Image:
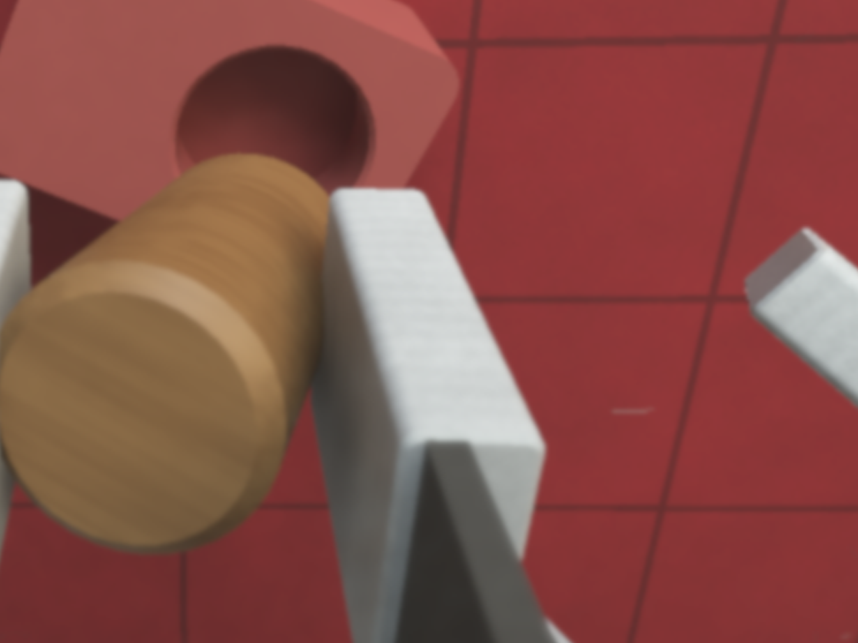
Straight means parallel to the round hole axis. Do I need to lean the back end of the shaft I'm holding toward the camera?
No.
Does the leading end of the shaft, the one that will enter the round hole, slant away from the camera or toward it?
away
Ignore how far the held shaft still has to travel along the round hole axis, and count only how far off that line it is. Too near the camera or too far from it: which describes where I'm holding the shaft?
Too far from it.
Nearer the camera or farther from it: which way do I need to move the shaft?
Nearer the camera.
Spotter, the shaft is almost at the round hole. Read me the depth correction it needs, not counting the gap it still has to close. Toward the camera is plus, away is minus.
+3 mm
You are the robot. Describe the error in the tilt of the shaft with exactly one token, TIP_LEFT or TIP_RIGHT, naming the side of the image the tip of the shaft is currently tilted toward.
TIP_RIGHT
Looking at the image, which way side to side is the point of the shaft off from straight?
Right
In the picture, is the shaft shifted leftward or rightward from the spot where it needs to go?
It's shifted leftward.
